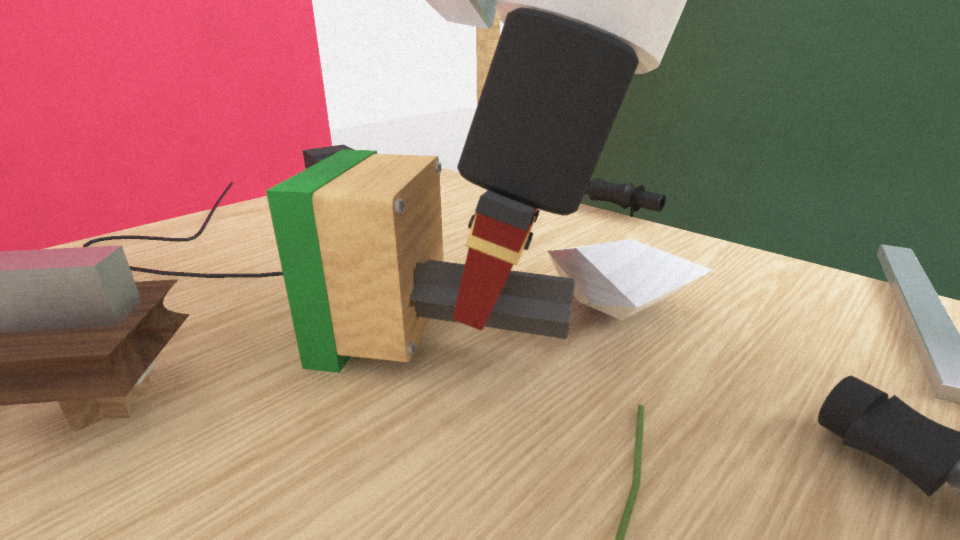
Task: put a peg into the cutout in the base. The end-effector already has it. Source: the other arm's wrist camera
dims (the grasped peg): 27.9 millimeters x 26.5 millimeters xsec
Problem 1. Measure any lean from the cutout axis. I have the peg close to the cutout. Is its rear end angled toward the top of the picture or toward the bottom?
Bottom
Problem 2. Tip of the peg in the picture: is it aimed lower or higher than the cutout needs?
higher
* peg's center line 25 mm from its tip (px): [471, 293]
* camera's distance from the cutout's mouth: 24.0 cm
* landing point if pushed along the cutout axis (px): [417, 285]
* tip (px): [419, 285]
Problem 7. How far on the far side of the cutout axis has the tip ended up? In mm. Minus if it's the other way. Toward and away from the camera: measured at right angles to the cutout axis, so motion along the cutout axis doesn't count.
-2.1
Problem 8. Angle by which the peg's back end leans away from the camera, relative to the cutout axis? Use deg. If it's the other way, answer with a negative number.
-1
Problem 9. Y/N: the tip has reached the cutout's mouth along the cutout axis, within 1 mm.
yes
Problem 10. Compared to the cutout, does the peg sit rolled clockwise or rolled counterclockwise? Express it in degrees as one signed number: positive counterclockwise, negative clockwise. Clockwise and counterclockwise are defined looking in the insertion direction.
-2
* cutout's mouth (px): [418, 290]
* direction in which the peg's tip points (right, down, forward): [-0.98, -0.13, 0.18]
